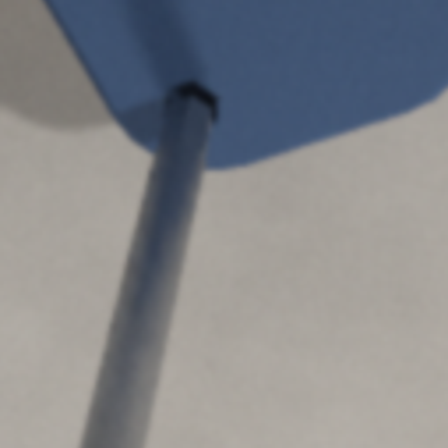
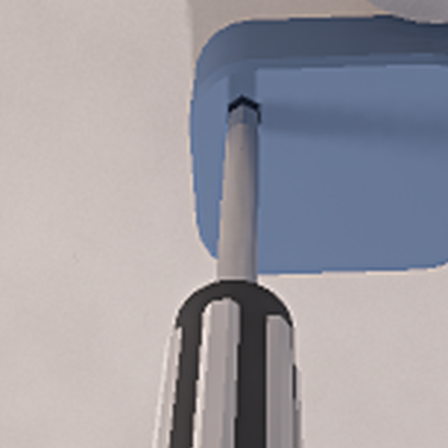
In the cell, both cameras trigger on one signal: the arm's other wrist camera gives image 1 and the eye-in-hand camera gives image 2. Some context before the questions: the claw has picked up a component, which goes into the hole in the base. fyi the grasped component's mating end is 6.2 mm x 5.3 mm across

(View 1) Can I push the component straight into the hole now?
Yes. It's lined up and straight, so guide it straight in.
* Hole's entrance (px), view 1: [190, 107]
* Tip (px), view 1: [189, 116]
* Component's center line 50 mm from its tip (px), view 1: [127, 381]
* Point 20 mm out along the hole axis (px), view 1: [168, 199]
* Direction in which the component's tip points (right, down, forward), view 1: [0.15, -0.75, 0.65]
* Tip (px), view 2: [243, 119]
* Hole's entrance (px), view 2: [244, 113]
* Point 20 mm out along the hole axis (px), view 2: [242, 155]
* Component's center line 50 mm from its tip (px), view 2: [238, 237]
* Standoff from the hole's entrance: 2.1 mm
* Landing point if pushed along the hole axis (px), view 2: [243, 114]
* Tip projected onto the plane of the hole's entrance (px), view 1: [192, 107]
